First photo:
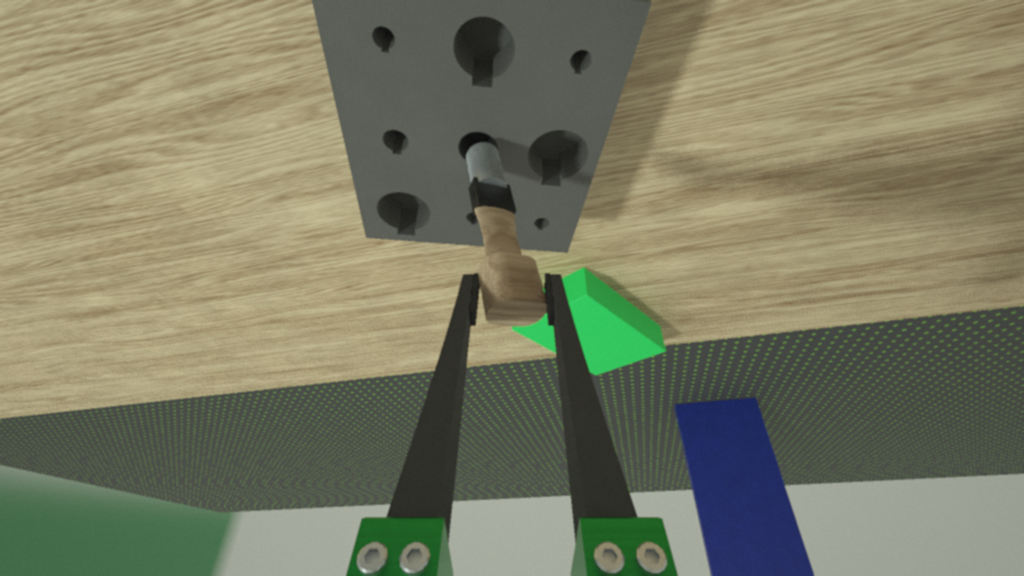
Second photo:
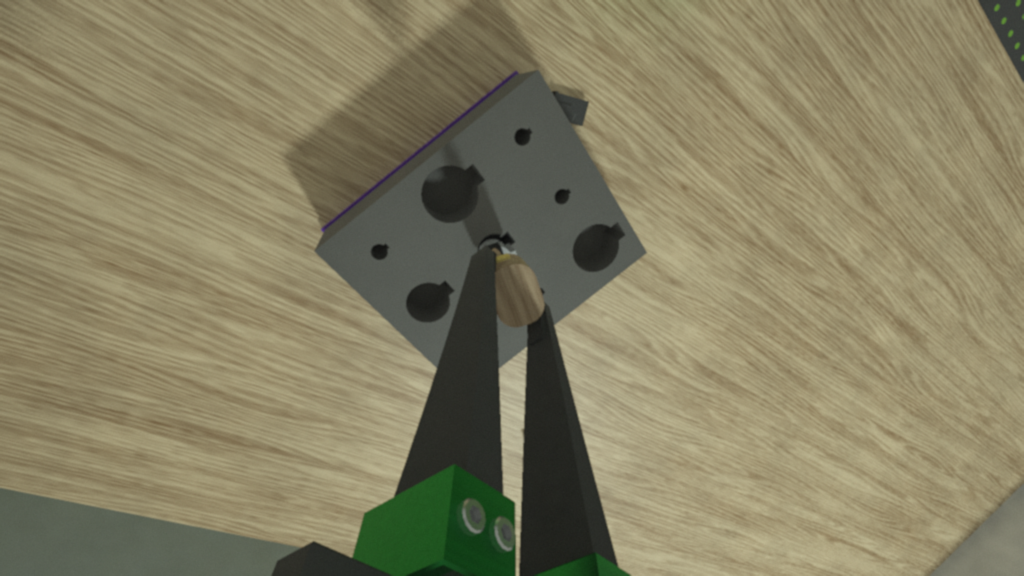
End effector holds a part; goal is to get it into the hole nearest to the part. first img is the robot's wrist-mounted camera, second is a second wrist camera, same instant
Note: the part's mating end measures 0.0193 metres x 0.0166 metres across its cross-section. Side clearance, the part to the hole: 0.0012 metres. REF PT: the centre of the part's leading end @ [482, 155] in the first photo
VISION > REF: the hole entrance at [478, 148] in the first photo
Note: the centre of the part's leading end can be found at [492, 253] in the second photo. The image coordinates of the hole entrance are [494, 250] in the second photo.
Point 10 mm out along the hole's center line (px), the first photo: [477, 161]
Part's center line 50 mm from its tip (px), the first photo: [498, 227]
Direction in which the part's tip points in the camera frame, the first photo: [-0.18, -0.81, 0.56]
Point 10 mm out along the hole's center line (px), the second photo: [498, 255]
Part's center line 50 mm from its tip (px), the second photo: [502, 271]
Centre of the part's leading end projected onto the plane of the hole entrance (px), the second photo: [489, 249]
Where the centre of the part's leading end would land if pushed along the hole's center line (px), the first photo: [482, 145]
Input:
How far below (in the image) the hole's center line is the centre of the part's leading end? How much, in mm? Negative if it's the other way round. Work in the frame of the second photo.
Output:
-0.8
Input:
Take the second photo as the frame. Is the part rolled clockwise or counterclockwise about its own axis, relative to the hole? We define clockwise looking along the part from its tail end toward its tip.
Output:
Clockwise
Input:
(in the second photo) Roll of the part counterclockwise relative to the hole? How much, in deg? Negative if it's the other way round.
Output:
-18
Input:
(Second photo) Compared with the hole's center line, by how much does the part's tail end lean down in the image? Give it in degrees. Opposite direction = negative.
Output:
-8
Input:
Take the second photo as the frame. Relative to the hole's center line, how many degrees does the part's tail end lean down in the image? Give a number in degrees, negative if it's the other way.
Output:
-8
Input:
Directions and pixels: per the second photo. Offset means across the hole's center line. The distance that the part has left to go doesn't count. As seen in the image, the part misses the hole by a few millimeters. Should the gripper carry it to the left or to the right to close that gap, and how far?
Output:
To the right, 3.0 mm
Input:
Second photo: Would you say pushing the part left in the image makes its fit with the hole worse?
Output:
Yes
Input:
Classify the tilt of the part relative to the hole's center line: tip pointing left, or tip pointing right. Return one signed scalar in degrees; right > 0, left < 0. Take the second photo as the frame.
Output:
6
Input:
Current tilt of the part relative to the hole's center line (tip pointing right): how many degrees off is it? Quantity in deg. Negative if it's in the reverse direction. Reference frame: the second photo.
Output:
6
